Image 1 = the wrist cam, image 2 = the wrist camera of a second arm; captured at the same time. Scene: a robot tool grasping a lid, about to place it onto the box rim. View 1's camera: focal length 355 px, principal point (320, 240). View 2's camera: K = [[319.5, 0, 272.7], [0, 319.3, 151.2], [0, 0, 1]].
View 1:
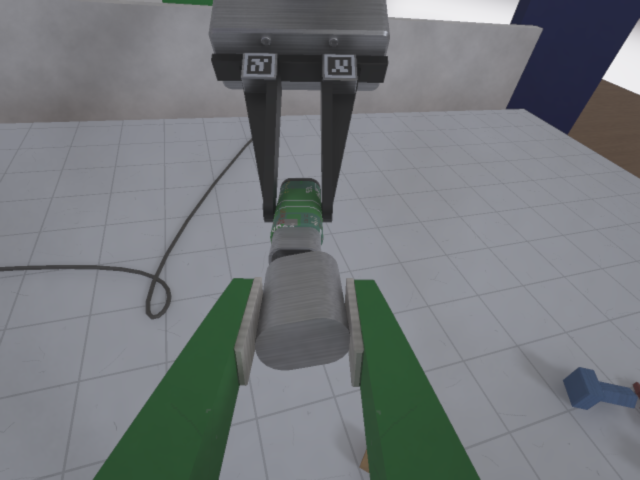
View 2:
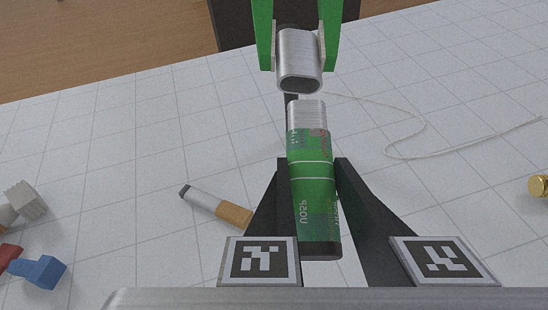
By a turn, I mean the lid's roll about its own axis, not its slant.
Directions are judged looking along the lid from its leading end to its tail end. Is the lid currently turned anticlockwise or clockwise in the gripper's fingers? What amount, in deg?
11° clockwise
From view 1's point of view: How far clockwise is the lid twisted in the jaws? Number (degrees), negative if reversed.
-11
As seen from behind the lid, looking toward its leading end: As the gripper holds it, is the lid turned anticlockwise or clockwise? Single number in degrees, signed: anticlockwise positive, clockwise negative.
11
